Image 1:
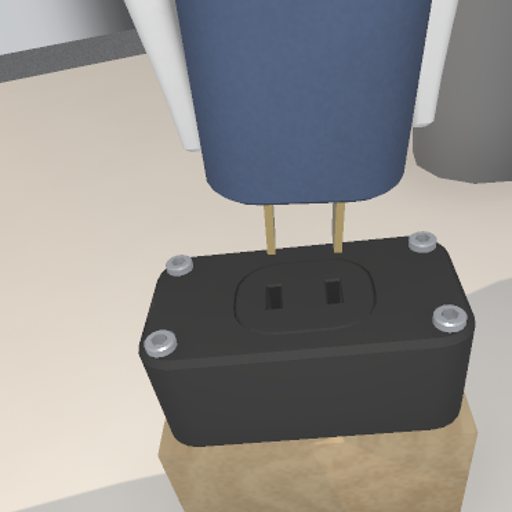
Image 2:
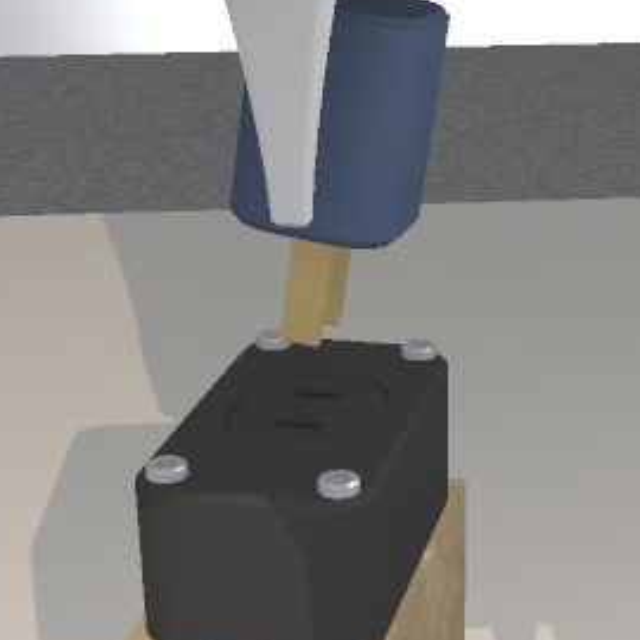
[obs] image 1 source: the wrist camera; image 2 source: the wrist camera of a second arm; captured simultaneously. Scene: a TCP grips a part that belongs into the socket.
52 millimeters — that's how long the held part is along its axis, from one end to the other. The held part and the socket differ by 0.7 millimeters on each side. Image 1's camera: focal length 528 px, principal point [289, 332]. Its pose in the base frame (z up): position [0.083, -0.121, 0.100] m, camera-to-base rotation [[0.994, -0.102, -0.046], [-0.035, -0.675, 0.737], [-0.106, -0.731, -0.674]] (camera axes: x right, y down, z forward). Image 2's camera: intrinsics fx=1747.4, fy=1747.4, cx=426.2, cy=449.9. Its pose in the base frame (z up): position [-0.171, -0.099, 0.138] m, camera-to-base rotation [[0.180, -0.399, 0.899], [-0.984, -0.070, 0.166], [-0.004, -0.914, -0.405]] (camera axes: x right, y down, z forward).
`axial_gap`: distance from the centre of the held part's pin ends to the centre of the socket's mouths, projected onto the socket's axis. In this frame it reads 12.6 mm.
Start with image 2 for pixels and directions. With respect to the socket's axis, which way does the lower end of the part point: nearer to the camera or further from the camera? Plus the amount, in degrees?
nearer, 2 deg
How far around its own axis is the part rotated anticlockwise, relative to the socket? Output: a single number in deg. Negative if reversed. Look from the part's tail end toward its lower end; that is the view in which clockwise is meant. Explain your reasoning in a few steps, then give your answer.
Across its lower end, its midline runs from [291, 328] to [329, 336]
Matched to the socket, that would run from [291, 328] to [329, 336]
So it's rolled about 0°
Answer: 0
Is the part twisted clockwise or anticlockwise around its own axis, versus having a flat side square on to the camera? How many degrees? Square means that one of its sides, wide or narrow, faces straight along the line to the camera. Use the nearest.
clockwise, 13 deg
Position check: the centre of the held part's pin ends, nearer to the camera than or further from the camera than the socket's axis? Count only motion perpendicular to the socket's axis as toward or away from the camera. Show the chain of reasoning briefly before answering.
Image 2: lower end at [310, 332], socket at [308, 408]
Image 1: lower end at [304, 244], socket at [303, 293]
Let g be the gap along the axis, d the offset away from image 2's camera, and s the offset to the right in image 2
s ≈ 0.8 mm
In image 2 it looks 12.0 mm out along the axis: 0.92 g + 0.38 d = 12.0
In image 1 it looks 1.1 mm across the axis (right is positive): 0.97 d + 0.24 s = 1.1
Solving: g = 12.7 mm, d = 0.9 mm
Answer: further
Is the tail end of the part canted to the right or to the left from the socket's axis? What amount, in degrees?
right, 9 deg
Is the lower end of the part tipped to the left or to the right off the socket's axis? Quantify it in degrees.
left, 9 deg
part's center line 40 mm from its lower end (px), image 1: [302, 20]
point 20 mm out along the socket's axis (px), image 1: [294, 209]
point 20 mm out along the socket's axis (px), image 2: [304, 290]
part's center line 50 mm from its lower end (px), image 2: [354, 13]
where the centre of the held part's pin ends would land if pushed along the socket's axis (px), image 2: [312, 406]
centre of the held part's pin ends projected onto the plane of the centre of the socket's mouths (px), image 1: [309, 294]
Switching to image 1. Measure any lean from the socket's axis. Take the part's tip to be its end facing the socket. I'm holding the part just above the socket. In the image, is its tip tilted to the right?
No
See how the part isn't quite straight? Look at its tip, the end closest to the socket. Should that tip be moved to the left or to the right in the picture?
Right
